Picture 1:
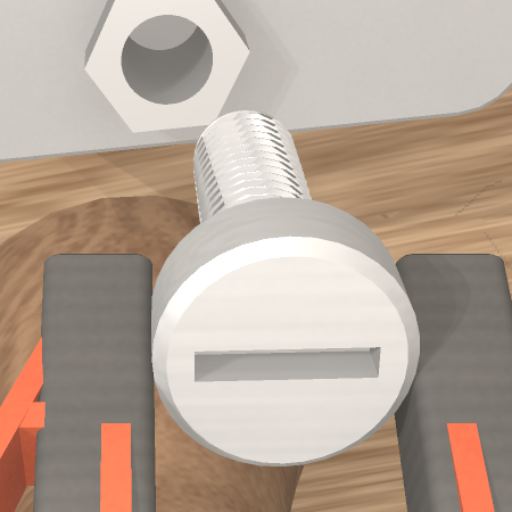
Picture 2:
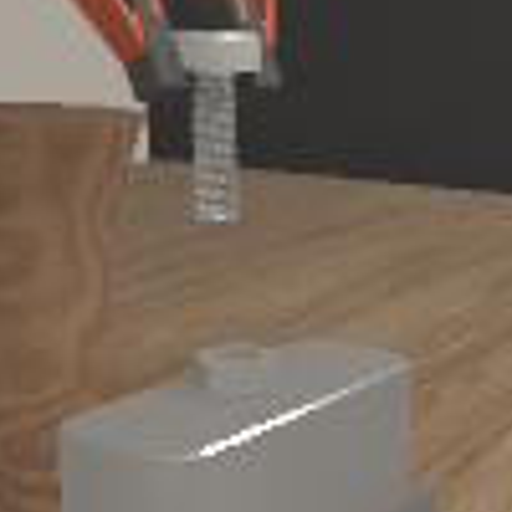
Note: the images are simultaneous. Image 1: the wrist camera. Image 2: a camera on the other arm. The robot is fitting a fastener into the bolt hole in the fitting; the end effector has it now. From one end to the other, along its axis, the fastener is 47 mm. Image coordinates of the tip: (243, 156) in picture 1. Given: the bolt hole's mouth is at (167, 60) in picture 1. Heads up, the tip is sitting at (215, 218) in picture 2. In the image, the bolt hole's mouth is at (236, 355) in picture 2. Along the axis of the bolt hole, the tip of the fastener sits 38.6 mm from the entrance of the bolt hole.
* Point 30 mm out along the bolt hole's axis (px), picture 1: (177, 135)
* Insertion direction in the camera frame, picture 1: [-0.01, -0.49, 0.87]
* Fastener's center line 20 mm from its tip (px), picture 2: (214, 140)
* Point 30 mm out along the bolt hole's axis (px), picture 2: (234, 246)
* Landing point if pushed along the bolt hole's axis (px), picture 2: (218, 361)
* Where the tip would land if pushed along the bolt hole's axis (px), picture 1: (218, 55)
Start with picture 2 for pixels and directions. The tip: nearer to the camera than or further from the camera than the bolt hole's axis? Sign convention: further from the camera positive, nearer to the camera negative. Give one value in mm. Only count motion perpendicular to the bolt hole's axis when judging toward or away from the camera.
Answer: -5
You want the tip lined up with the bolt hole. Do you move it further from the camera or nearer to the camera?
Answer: Further
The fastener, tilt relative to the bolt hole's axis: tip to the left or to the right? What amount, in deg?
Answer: 0 degrees
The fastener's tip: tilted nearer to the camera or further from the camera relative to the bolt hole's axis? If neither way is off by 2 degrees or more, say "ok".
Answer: ok
